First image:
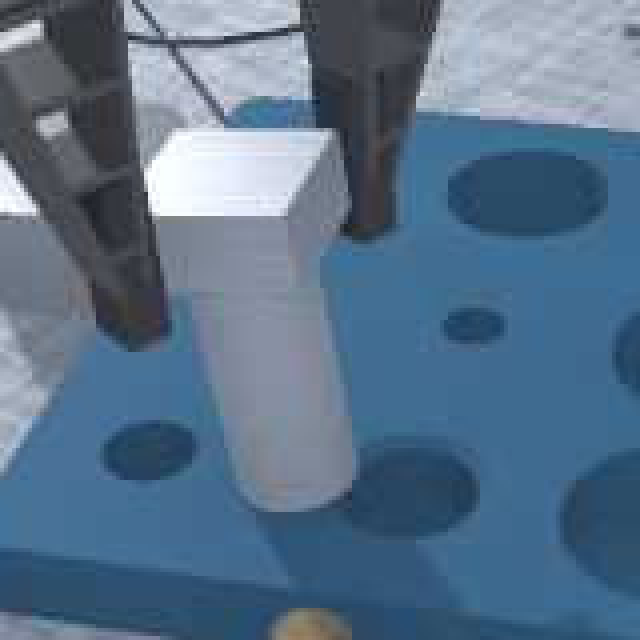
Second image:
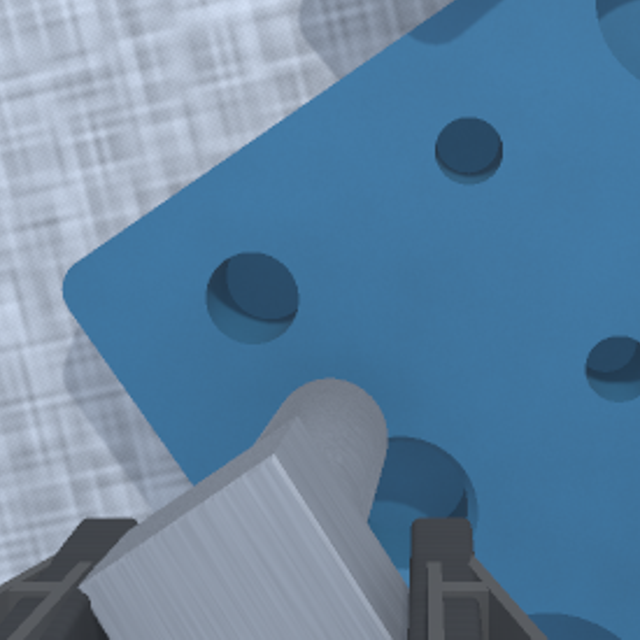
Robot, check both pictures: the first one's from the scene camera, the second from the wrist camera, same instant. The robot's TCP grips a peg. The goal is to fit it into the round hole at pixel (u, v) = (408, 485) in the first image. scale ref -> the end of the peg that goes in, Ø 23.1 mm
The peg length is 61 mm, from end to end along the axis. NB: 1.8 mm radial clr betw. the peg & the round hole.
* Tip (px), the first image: (298, 474)
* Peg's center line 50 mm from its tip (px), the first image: (240, 232)
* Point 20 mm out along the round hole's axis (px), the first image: (401, 398)
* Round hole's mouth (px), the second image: (401, 511)
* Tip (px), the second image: (330, 437)
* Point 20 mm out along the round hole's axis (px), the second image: (394, 577)
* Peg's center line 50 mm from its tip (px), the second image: (263, 578)
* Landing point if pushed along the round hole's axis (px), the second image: (331, 434)
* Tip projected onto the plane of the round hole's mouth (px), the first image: (299, 480)
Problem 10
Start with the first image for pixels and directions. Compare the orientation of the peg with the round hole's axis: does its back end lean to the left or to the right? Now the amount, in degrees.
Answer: Left, 5°
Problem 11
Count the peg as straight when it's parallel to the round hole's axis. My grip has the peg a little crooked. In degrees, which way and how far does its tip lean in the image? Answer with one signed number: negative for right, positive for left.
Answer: -5°
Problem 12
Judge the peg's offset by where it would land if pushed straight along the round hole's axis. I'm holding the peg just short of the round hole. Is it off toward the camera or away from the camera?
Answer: It's off away from the camera.
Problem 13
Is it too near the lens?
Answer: No
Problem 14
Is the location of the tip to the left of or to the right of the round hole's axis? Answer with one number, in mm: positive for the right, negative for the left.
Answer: -20.4
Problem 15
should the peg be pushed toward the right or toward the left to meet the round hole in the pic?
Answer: toward the right
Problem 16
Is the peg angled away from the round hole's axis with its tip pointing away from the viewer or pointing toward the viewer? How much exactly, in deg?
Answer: Toward, 4°
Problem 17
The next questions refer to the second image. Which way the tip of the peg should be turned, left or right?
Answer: It should be turned to the left.
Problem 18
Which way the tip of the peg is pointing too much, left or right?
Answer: It points too much to the right.
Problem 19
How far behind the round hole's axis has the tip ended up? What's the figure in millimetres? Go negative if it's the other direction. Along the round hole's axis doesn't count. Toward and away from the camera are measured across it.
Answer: -12.4
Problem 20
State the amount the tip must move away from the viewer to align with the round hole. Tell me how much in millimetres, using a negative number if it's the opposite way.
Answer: 12.4
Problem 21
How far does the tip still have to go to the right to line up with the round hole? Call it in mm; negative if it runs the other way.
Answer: 16.8
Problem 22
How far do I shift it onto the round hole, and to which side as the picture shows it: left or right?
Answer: 16.8 mm to the right
